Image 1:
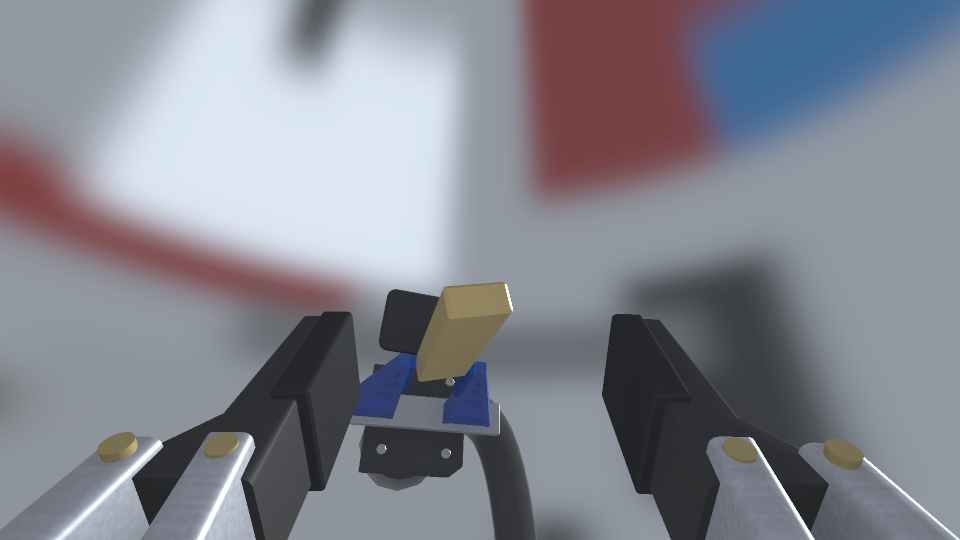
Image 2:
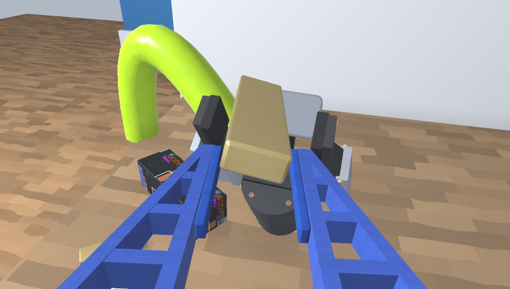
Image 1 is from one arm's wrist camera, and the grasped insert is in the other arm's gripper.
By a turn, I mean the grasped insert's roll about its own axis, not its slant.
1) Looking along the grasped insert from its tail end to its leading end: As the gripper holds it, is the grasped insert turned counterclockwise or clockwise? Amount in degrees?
clockwise, 14°
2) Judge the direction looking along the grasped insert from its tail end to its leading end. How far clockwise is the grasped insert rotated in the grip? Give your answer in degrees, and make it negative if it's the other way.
14
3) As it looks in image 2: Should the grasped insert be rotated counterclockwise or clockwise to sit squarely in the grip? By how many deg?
counterclockwise, 14°
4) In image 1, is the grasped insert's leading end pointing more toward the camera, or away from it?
toward
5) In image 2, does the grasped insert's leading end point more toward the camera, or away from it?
away
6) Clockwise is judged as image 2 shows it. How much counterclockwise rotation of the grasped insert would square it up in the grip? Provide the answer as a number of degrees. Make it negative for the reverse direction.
14
